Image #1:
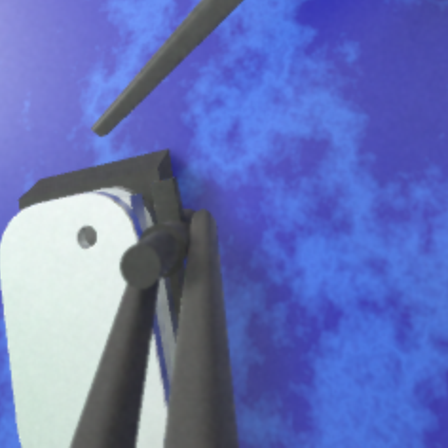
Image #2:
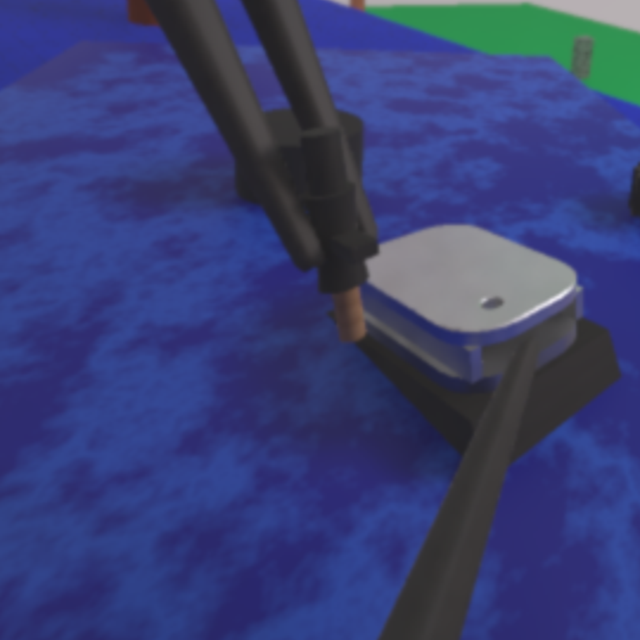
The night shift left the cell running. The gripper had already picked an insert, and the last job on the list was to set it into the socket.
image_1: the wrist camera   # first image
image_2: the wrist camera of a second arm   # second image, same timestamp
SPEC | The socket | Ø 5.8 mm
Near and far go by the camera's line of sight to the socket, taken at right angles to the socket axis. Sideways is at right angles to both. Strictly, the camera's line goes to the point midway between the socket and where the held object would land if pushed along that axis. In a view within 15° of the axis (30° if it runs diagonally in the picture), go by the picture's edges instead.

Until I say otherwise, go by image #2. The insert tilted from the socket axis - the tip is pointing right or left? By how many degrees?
right, 4 deg

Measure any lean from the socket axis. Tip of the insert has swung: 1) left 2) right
2

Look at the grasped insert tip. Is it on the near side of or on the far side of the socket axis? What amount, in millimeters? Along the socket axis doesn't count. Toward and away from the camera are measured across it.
near side, 16.1 mm

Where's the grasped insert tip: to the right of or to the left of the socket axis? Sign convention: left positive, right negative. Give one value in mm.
30.7

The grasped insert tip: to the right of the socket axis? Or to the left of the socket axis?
left
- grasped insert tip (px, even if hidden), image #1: (200, 222)
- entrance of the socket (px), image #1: (86, 237)
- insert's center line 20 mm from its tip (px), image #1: (179, 237)
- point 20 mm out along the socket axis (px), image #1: (46, 252)
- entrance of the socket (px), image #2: (492, 302)
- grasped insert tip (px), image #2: (352, 335)
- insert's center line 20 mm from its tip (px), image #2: (338, 249)
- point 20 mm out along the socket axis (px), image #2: (490, 230)
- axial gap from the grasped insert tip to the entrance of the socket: 7.2 mm
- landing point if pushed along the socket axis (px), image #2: (355, 366)
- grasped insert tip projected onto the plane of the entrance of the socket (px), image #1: (208, 217)

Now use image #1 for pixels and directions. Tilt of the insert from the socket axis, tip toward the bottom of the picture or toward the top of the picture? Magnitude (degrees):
up, 2 deg
